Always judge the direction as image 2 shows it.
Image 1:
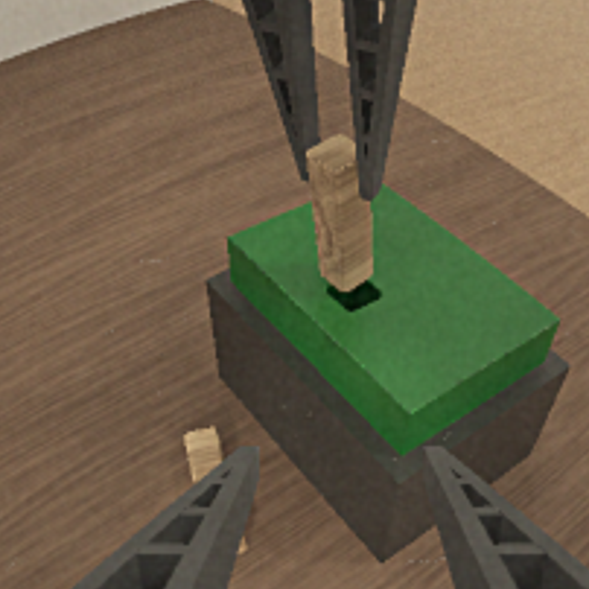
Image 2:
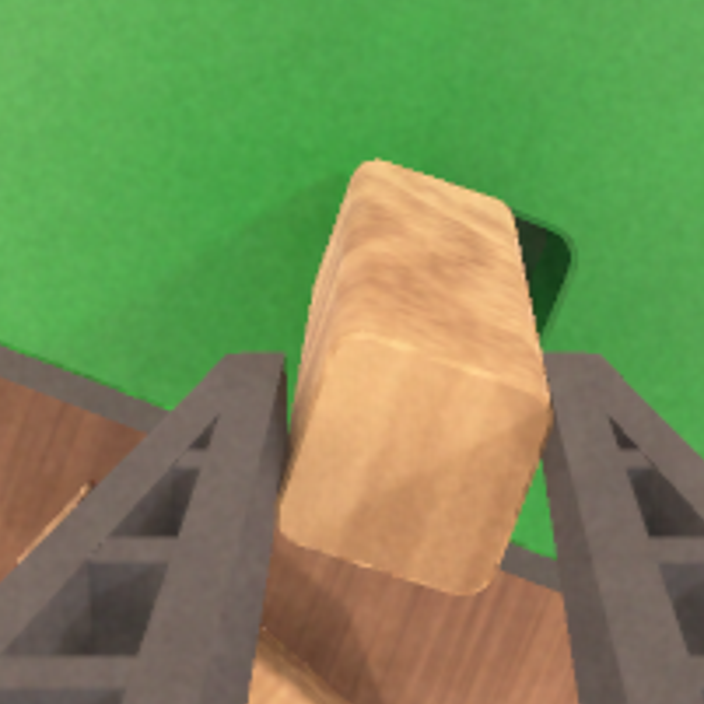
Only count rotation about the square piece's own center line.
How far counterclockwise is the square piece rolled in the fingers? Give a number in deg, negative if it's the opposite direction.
-19
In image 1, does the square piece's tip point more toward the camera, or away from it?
Away
